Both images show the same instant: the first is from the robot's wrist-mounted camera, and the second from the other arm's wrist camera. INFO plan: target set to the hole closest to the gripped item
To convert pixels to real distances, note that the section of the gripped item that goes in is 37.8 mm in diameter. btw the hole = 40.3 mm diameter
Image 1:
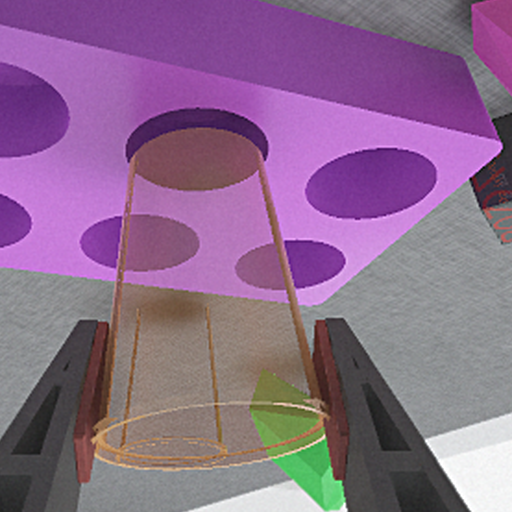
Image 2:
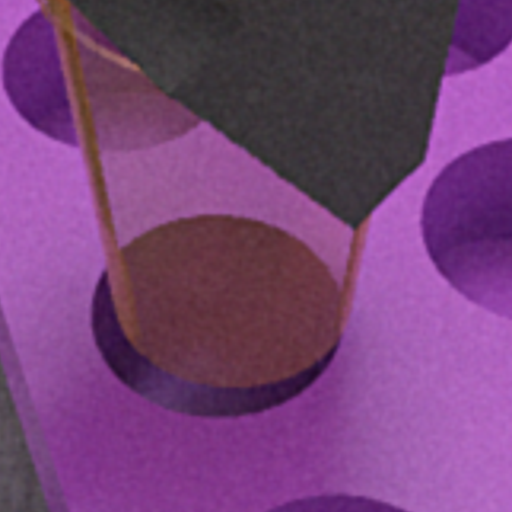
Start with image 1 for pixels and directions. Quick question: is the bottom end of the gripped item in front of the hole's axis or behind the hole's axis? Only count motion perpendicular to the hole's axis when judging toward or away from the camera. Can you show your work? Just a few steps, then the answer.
Image 1: tip at (196, 168), hole at (197, 152)
Image 2: tip at (233, 291), hole at (217, 312)
Let g be the gap along the axis, d the offset away from image 1's camera, and s the offset to the right in image 1
s ≈ -0.3 mm
In image 1 it looks 4.4 mm out along the axis: 0.82 g + 0.57 d = 4.4
In image 2 it looks 2.5 mm across the axis (right is positive): 0.77 d - 0.64 s = 2.5
Solving: g = 3.3 mm, d = 3.0 mm
=> behind
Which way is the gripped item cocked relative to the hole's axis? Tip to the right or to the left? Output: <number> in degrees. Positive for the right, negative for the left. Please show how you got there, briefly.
Tip at (196, 168)
50 mm back along its center line: (208, 359)
If it were straight, that would be at (199, 359)
The difference has a component of 9.0 px to the right
At about 4.47 px/mm, that's 9.0 / 4.47 = 2.0 mm
Its rear end leans asin(2.0 / 50) = 2° that way, so its tip points to the left
=> -2
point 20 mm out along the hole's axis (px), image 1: (198, 217)
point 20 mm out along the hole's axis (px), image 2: (219, 228)
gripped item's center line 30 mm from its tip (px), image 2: (233, 152)
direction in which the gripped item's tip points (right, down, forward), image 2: [0.01, 0.53, 0.85]
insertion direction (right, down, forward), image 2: [-0.01, 0.51, 0.86]
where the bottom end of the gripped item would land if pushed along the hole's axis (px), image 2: (233, 304)
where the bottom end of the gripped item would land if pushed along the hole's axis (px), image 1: (196, 158)
